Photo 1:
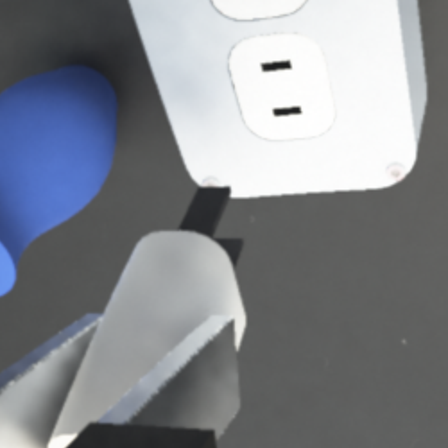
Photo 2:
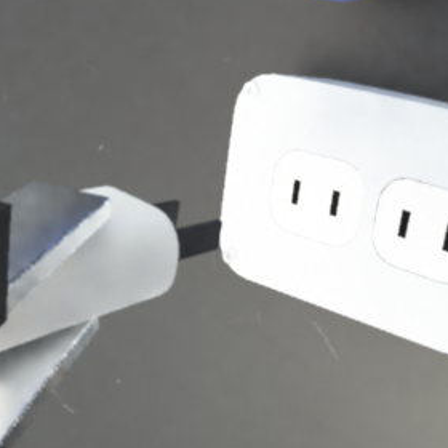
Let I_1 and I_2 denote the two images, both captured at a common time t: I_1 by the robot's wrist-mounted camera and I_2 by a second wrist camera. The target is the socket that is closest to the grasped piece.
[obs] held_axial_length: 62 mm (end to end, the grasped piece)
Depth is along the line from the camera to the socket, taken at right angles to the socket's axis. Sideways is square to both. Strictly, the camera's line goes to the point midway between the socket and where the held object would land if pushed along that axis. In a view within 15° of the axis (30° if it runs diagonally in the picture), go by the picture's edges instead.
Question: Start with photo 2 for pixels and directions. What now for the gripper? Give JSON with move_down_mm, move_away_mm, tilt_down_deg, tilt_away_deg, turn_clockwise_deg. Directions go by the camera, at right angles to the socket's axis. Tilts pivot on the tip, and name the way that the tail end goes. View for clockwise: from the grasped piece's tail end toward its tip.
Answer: {"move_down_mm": -0.1, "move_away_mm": 0.2, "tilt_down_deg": 0, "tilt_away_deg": 0, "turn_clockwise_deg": -6}
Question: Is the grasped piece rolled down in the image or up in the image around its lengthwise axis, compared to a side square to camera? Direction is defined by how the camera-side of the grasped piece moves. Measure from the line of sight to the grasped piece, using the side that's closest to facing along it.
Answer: Down
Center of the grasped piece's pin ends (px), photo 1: (222, 214)
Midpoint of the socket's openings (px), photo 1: (281, 89)
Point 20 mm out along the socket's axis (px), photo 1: (259, 134)
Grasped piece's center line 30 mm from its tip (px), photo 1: (174, 332)
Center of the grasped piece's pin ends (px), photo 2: (197, 223)
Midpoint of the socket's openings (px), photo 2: (314, 197)
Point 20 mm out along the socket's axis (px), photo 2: (272, 206)
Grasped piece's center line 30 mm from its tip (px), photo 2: (90, 249)
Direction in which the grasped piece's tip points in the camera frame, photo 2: [0.48, -0.27, 0.84]
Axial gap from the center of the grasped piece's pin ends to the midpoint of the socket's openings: 48.2 mm
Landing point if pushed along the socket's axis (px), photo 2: (315, 197)
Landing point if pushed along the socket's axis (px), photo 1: (281, 88)
